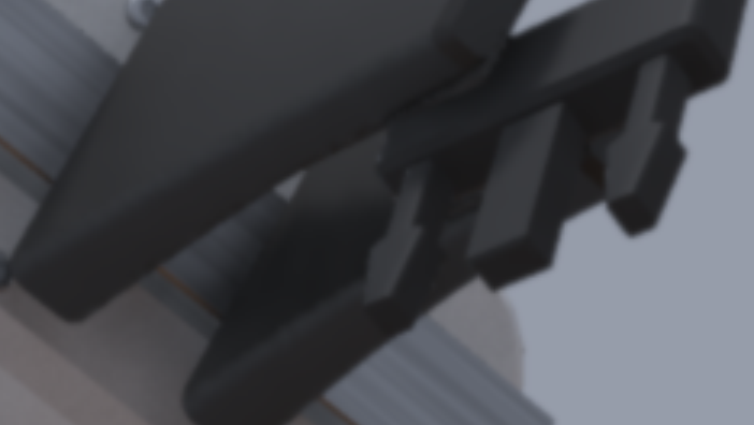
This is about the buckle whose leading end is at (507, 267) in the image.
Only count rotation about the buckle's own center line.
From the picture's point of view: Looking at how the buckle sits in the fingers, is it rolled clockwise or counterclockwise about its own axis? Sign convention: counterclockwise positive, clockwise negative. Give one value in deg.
-13.4
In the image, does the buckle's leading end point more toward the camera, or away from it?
Toward
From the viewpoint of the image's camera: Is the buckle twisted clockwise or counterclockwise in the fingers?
Clockwise
